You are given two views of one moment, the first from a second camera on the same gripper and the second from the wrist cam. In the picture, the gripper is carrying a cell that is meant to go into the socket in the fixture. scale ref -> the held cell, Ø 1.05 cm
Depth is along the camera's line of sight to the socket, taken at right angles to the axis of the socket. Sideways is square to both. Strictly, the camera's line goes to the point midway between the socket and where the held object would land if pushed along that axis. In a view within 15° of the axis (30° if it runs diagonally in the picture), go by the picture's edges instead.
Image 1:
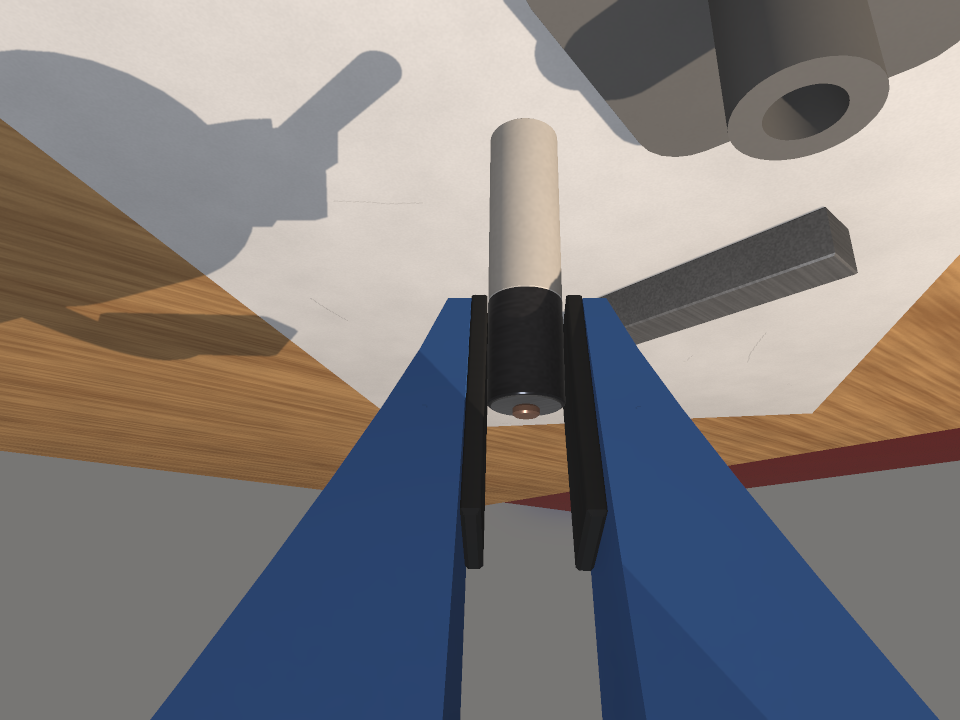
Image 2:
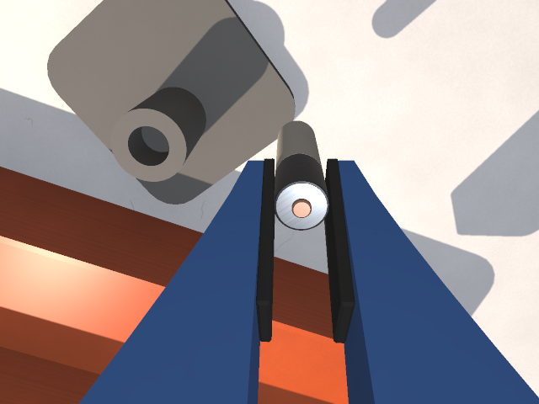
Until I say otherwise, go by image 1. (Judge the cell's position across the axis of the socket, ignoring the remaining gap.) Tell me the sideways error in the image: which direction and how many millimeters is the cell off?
Left, 42 mm
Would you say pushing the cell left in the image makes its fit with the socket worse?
Yes
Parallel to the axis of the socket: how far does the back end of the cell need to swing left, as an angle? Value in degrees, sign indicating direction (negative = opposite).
0
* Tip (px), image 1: (523, 139)
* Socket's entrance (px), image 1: (804, 113)
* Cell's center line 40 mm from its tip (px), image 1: (525, 378)
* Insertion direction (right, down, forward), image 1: [0.02, -0.94, 0.35]
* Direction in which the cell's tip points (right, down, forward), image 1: [0.02, -0.94, 0.35]
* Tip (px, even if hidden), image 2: (296, 138)
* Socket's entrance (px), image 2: (148, 146)
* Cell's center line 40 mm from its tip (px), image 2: (300, 197)
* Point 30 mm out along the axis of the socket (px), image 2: (110, 186)
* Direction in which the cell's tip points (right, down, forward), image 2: [0.03, -0.42, 0.91]
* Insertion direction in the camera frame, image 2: [0.03, -0.42, 0.91]
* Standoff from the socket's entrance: 2 mm
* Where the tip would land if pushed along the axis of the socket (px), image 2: (296, 136)
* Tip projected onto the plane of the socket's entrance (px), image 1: (523, 129)
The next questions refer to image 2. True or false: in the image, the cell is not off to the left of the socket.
True
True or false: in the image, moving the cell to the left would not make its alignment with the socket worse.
True
